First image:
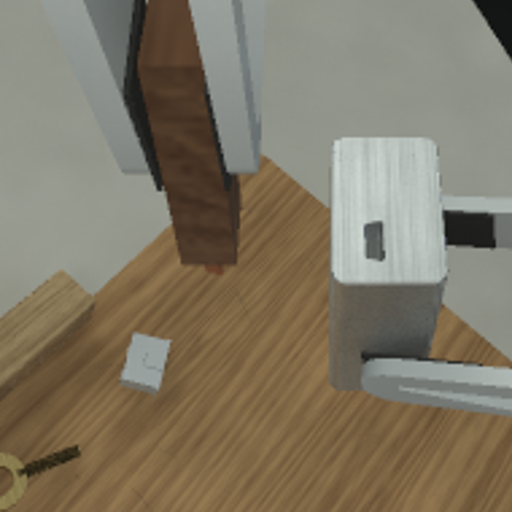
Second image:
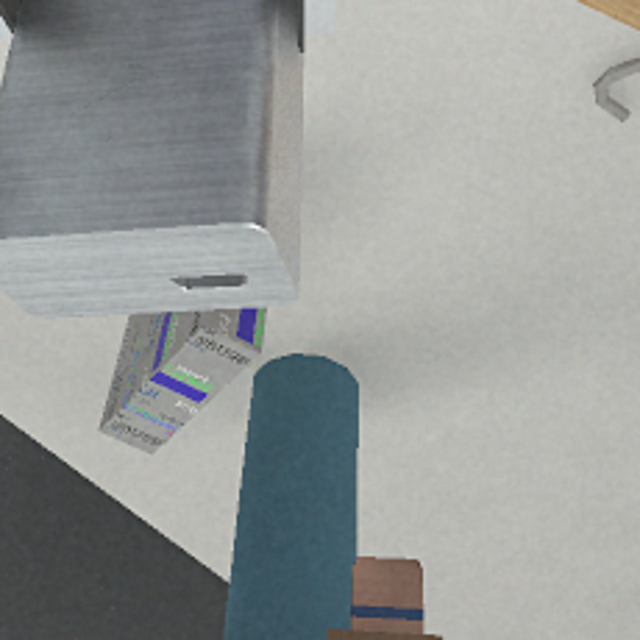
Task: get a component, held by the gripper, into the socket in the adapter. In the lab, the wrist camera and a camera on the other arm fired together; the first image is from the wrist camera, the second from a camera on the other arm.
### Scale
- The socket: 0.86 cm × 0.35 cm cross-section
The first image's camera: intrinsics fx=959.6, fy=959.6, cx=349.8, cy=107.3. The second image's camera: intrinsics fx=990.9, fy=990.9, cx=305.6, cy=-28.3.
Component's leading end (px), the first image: (216,256)
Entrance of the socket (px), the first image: (374,240)
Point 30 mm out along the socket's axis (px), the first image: (382,150)
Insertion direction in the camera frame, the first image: [-0.03, 0.61, 0.79]
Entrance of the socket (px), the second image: (210,282)
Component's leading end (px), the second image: (388,559)
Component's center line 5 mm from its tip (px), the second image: (388,611)
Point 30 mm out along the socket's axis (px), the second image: (185,602)
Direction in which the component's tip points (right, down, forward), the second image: [0.06, -0.78, 0.62]
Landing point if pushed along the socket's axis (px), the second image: (382,356)
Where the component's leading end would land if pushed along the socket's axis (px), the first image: (227,318)

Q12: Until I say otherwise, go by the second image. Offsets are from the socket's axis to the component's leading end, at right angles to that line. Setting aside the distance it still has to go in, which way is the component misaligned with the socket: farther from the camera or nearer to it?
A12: Farther

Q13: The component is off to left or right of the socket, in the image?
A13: Right

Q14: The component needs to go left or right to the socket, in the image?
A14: Left

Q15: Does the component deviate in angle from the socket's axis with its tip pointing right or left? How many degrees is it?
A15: 2.8° right

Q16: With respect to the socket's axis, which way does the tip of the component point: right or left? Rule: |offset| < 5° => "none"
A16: none
